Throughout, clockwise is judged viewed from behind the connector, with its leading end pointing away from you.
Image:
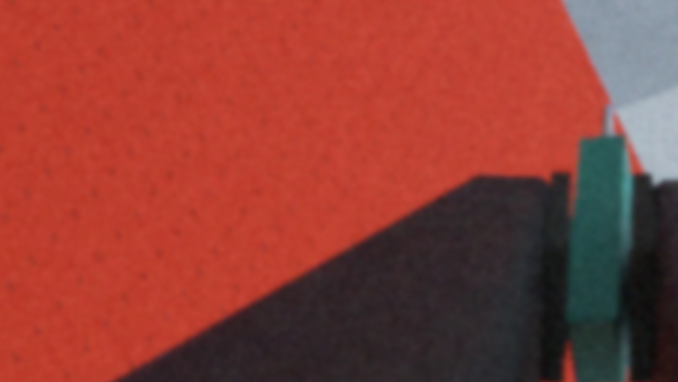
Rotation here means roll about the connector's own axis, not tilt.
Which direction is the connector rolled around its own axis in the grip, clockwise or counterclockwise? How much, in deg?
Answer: Counterclockwise, 8 deg
